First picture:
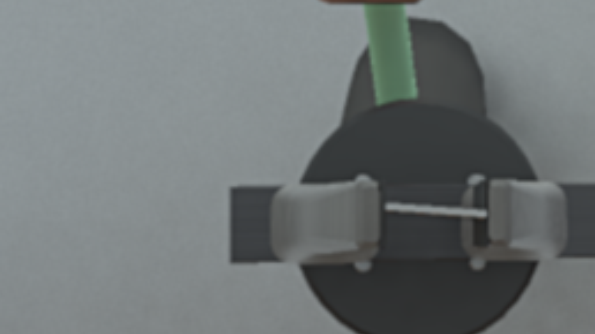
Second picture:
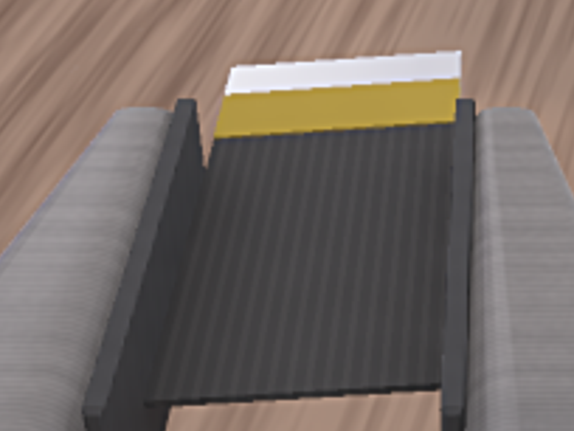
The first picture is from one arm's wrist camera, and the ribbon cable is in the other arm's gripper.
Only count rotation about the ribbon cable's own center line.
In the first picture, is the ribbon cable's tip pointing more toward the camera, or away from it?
Toward

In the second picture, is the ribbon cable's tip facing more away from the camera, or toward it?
Away

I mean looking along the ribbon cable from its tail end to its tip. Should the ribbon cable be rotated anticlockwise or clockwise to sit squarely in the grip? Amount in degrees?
5 degrees clockwise
